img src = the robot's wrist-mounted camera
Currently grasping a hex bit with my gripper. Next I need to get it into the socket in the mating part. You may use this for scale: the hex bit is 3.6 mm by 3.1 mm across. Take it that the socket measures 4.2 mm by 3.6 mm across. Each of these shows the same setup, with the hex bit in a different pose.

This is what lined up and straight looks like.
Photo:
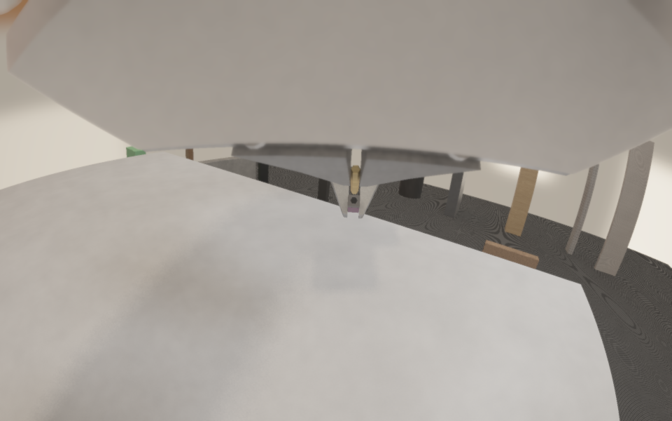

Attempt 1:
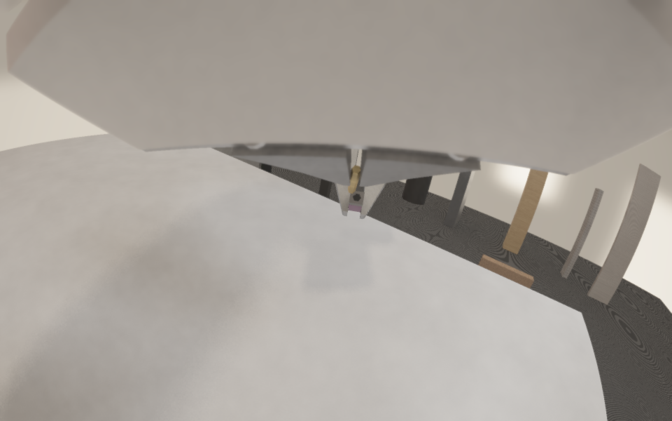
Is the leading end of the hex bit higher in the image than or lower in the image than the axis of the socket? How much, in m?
Higher, 0.0027 m
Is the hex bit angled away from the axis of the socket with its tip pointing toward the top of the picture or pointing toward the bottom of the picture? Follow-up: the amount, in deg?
0°
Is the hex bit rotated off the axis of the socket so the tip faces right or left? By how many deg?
Left, 2°
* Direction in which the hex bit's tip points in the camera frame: [-0.01, 0.15, 0.99]

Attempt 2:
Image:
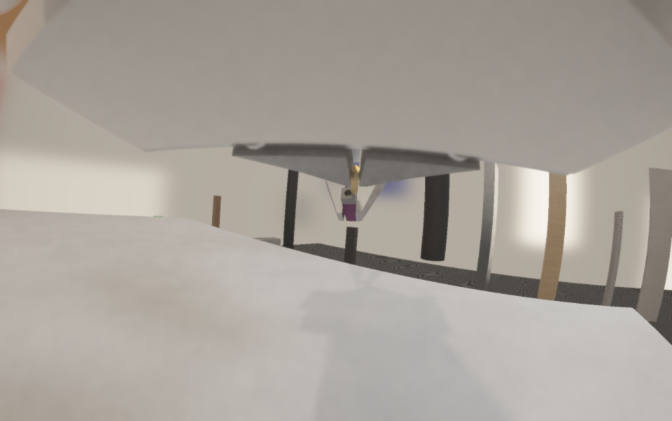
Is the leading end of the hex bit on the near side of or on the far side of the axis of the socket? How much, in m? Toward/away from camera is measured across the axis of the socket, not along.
Near side, 0.0011 m
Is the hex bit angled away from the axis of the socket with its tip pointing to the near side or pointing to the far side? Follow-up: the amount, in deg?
Far side, 21°
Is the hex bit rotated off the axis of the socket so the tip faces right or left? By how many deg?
Left, 3°
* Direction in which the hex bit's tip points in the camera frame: [0.04, 0.16, 0.99]

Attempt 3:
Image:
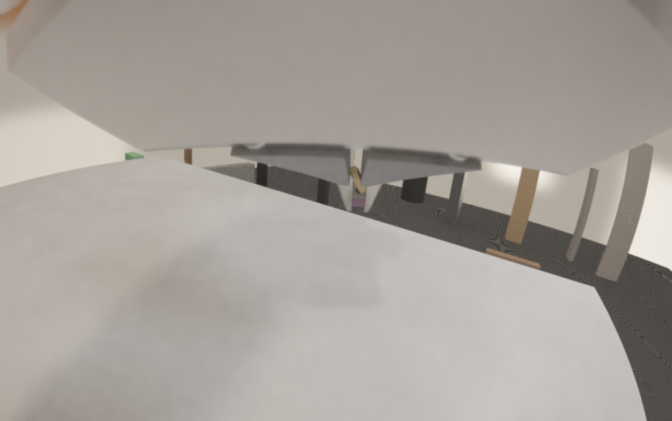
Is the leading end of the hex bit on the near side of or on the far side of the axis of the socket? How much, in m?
Near side, 0.0004 m
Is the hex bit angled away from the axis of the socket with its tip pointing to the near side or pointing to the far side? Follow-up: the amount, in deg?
Far side, 5°
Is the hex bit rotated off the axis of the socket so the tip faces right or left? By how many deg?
Right, 7°
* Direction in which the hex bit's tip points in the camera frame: [0.17, 0.13, 0.98]
